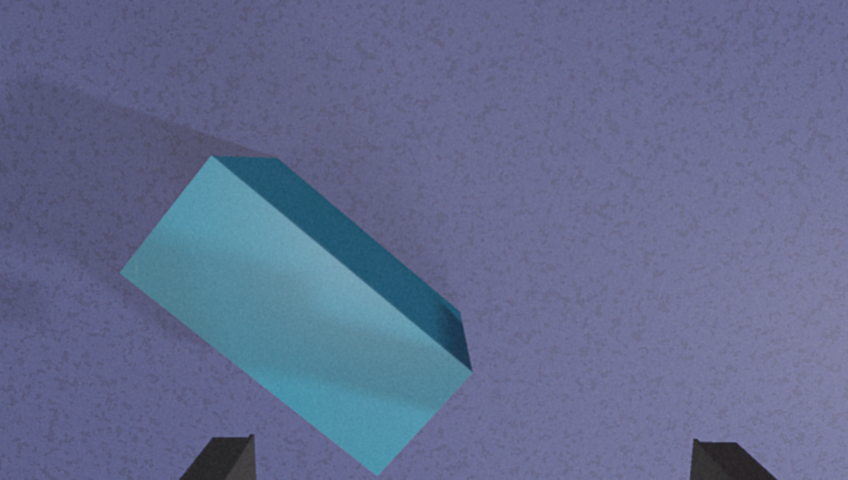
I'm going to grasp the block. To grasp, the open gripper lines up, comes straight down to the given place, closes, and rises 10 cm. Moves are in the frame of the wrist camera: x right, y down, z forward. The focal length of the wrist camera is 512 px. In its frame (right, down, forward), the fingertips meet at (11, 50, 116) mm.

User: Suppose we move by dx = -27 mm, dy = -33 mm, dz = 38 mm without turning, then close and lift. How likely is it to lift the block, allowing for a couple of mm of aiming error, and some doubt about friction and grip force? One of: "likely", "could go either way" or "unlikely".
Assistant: likely

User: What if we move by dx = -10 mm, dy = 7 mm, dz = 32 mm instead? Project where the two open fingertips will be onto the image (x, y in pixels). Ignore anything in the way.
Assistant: (258, 437) and (598, 440)

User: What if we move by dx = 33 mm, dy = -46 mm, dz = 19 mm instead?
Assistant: (406, 252) and (779, 254)

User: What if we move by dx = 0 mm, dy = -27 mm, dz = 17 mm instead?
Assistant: (276, 328) and (656, 331)

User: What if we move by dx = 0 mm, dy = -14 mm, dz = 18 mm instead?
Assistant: (278, 374) and (653, 377)
